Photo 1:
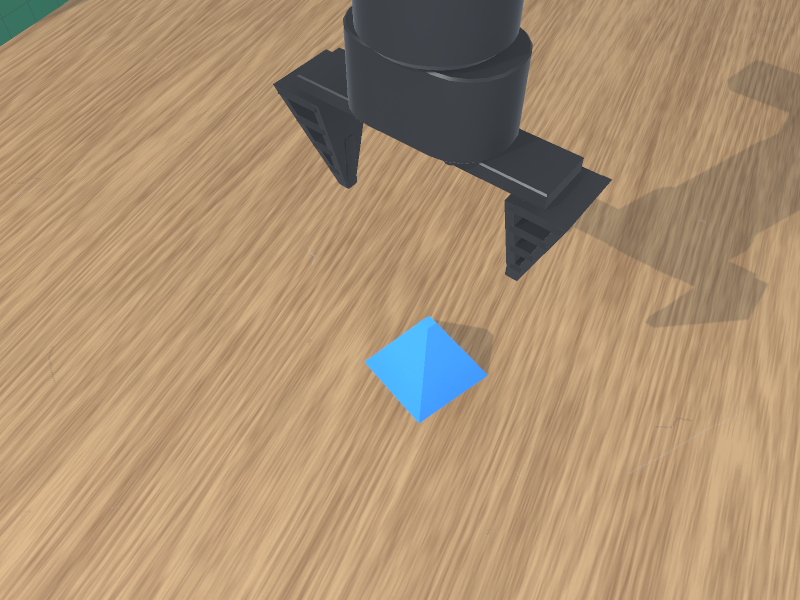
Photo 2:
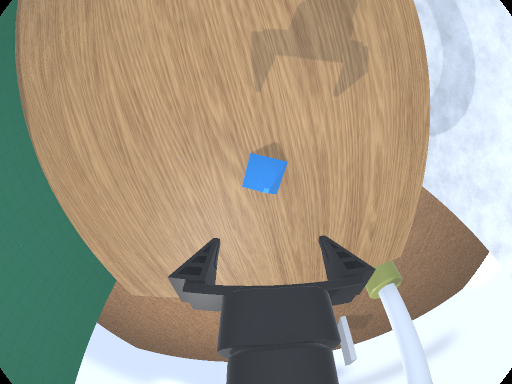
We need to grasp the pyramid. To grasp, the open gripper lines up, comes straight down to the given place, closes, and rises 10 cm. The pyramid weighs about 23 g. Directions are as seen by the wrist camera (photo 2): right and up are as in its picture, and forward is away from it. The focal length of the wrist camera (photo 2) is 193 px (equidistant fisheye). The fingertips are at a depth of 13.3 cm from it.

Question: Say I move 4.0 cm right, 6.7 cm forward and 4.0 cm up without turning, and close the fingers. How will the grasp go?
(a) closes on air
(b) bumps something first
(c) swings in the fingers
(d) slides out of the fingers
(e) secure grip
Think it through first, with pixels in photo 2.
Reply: Open fingertips: [270, 187] and [334, 186]
Their height above the table: 2.4 cm
Way in: a finger hits the pyramid at [268, 191].
Answer: b
